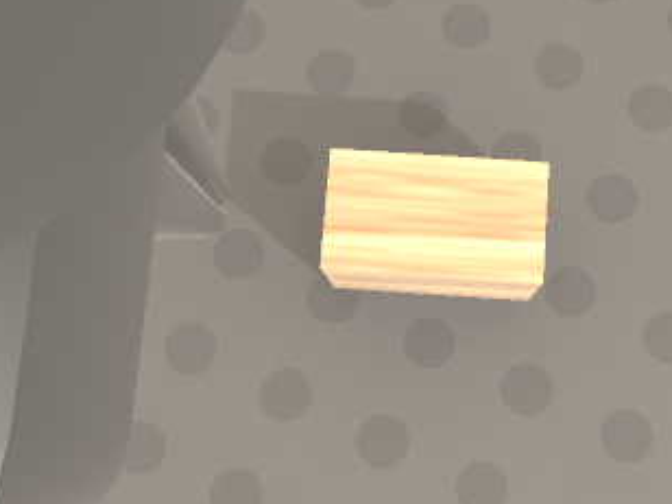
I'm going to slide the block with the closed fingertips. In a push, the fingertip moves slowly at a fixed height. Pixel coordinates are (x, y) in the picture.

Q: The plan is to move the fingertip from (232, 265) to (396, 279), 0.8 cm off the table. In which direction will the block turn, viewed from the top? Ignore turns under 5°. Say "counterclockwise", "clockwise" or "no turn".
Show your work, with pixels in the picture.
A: In the picture, it goes mostly right.
The center of mass is at (435, 229). Projected to the push's height, it's at (434, 234).
The push's line passes below the center of mass.
Pushing right, below the center of mass, turns it counterclockwise.
Answer: counterclockwise
